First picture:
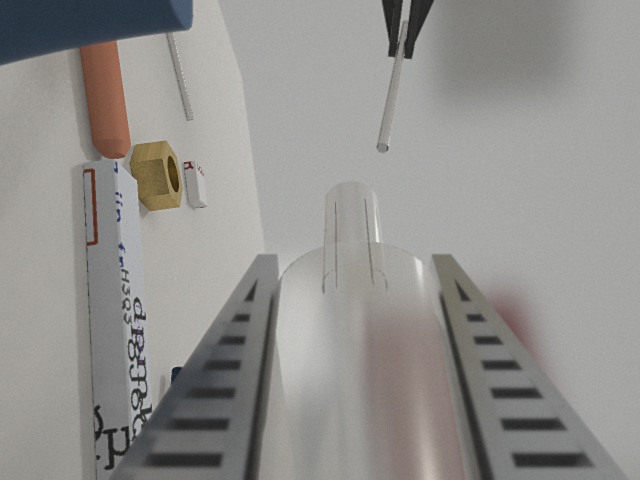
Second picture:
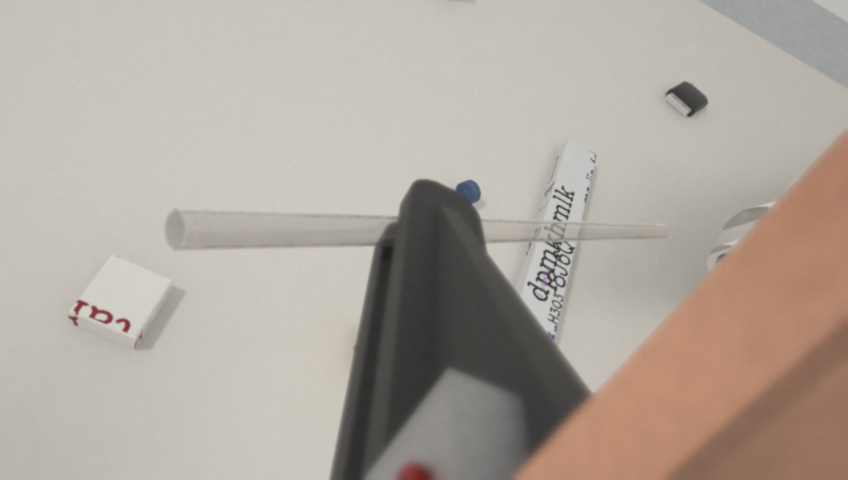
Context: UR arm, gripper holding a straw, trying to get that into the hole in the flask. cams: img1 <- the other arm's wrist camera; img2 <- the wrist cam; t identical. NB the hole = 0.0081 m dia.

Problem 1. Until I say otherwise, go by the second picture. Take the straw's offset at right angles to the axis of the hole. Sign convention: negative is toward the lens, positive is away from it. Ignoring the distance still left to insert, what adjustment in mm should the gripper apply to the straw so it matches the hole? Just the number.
7.3
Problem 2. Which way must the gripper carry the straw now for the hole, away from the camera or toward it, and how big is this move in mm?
Away from the camera, 7.3 mm.
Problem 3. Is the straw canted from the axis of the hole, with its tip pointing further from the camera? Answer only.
yes
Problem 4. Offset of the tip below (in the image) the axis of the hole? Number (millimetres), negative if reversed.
-16.2
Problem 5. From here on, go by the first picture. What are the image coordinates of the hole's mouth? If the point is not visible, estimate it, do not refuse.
[350, 203]
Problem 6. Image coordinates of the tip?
[382, 147]
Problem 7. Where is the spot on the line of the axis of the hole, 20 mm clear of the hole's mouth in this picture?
[348, 164]
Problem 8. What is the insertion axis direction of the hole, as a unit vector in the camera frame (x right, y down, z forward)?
[0.00, 0.65, -0.76]
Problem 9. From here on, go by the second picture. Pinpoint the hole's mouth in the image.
[727, 264]
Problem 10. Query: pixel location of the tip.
[661, 231]
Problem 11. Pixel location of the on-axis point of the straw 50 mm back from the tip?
[587, 231]
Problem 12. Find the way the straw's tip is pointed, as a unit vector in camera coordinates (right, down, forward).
[0.62, -0.01, 0.78]
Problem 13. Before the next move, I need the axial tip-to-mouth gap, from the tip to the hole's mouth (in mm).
51.0 mm
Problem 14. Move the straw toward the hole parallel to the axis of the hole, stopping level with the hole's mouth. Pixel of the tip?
[729, 213]
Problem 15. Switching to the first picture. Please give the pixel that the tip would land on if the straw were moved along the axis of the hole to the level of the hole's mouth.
[396, 238]
